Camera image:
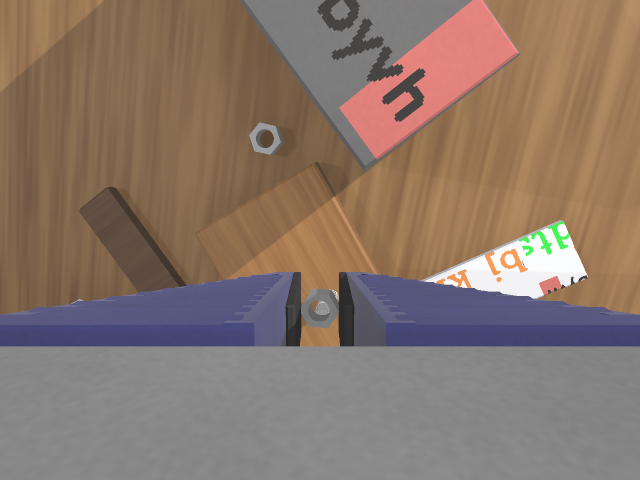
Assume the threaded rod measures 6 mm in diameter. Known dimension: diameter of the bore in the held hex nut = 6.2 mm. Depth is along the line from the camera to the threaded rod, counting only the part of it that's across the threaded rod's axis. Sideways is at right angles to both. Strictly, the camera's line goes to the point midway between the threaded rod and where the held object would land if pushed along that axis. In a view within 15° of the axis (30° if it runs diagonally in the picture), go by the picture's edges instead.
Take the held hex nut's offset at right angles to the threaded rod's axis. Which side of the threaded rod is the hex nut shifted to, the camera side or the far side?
The camera side, 5 mm.
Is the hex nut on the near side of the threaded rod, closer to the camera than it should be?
Yes
